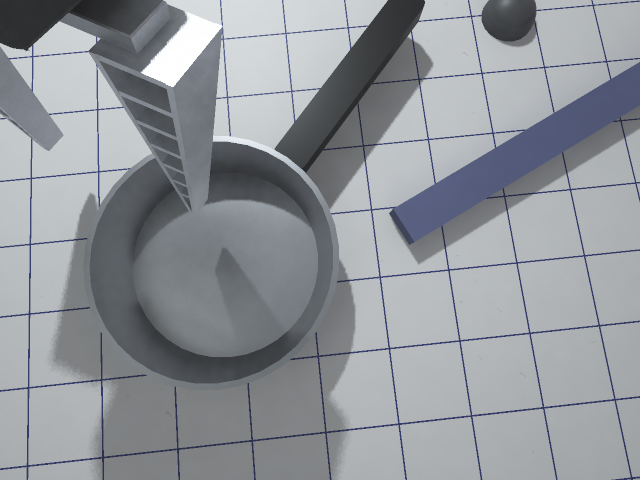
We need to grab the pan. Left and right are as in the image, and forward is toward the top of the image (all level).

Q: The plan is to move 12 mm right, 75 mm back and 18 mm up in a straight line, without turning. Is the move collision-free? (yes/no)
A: yes
